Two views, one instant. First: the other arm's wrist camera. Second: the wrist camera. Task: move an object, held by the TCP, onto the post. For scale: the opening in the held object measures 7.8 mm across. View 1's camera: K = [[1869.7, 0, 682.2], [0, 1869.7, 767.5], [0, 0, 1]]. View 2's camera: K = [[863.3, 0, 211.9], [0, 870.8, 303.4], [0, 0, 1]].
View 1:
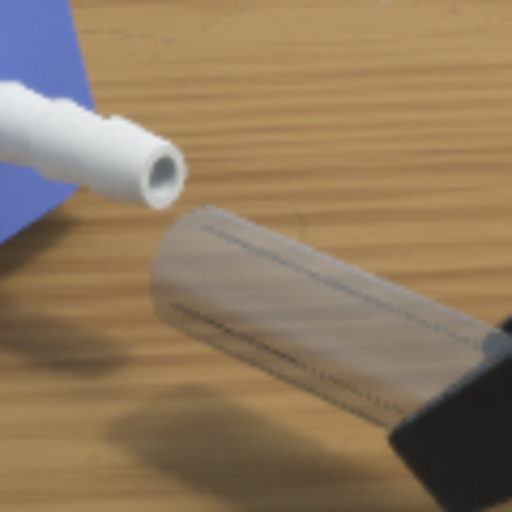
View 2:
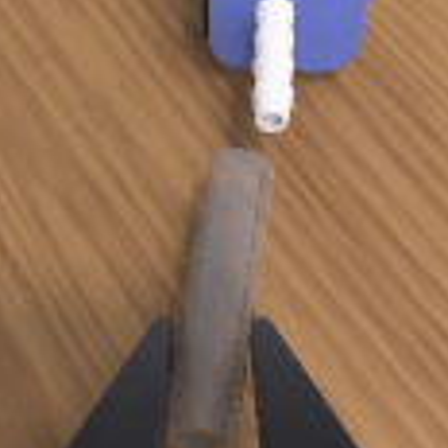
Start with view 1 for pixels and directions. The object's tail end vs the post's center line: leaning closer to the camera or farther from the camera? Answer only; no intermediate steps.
closer
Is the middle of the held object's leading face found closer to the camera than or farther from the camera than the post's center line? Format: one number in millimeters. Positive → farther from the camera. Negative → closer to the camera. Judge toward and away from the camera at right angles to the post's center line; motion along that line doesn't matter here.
-0.6
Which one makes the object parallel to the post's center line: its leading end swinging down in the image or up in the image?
down
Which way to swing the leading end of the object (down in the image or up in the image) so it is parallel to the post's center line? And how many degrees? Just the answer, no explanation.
down, 3°
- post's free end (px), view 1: [163, 176]
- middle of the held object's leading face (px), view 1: [196, 269]
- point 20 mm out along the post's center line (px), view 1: [339, 237]
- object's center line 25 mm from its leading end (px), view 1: [405, 363]
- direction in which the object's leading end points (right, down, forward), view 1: [-0.82, -0.43, 0.39]
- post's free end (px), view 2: [271, 121]
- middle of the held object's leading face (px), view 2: [241, 168]
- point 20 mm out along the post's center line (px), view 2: [269, 217]
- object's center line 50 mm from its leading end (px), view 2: [198, 438]
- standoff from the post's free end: 6.7 mm
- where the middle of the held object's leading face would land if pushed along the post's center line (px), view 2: [242, 137]
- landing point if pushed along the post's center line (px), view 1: [138, 248]
